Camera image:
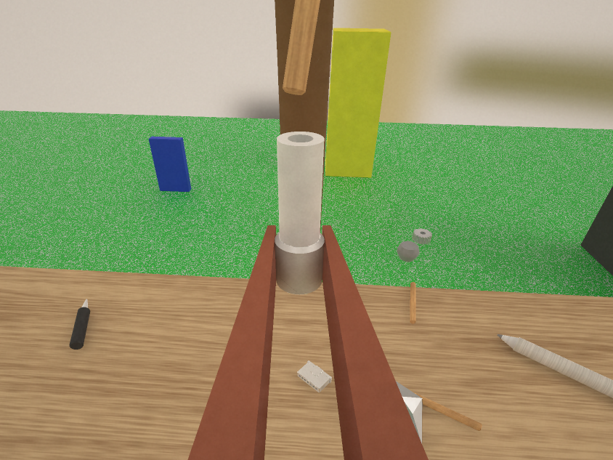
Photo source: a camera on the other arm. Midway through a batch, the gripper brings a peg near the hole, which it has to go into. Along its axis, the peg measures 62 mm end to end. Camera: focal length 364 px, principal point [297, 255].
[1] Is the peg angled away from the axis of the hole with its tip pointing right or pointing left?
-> Left
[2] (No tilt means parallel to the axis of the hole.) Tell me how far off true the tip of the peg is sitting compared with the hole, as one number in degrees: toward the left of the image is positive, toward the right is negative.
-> 9°
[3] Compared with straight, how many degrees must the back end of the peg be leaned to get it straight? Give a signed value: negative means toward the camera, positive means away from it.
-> -19°
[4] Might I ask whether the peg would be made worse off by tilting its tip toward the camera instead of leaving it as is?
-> Yes
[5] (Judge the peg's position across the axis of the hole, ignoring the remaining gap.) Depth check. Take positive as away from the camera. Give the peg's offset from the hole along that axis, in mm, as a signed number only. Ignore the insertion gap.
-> +1.8
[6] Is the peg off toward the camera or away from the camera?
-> away from the camera
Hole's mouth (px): [300, 138]
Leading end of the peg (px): [293, 93]
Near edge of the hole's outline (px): [300, 142]
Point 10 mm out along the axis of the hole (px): [300, 97]
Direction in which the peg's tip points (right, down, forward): [-0.17, 0.95, 0.27]
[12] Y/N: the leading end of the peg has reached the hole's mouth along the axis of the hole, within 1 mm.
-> No
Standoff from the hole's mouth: 10.6 mm
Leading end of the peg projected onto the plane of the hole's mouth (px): [293, 136]
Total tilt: 21 degrees
